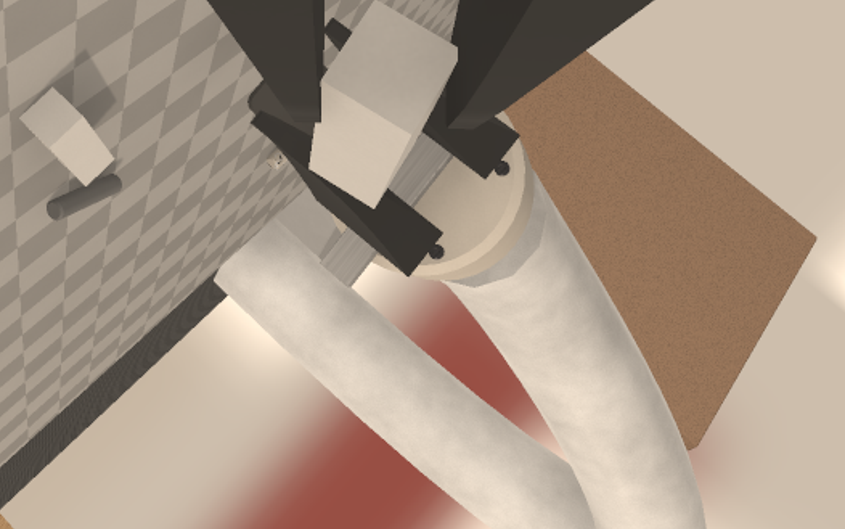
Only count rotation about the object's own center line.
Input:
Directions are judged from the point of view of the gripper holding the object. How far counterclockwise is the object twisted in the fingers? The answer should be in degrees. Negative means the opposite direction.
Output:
-29.5

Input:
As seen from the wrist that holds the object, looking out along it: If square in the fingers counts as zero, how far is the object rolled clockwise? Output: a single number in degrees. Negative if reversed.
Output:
29.5

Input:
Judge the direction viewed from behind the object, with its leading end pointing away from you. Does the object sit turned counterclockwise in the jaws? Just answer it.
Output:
no
